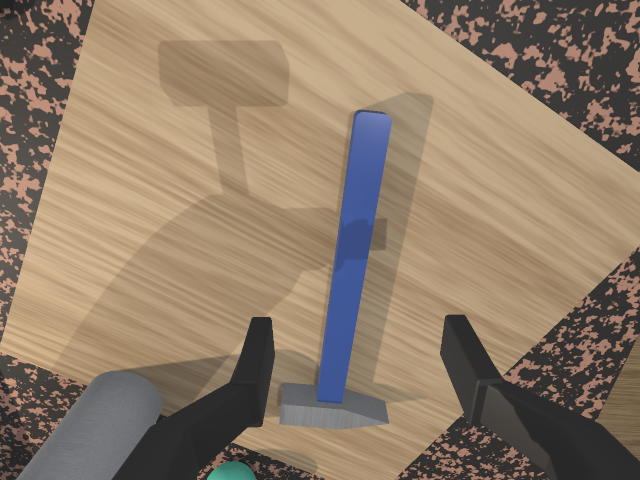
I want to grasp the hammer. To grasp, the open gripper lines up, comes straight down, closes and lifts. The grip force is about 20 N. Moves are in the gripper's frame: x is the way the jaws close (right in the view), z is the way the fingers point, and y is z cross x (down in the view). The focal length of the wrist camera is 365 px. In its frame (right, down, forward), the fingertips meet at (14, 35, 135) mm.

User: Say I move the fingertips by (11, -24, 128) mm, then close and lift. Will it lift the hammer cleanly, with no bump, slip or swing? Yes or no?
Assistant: No

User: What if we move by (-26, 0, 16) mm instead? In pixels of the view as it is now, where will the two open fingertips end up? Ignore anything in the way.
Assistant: (216, 312) and (366, 310)

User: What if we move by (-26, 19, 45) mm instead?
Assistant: (237, 309) and (360, 308)

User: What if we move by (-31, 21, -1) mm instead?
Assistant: (198, 382) and (355, 381)

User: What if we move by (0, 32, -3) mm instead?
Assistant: (278, 405) and (435, 404)
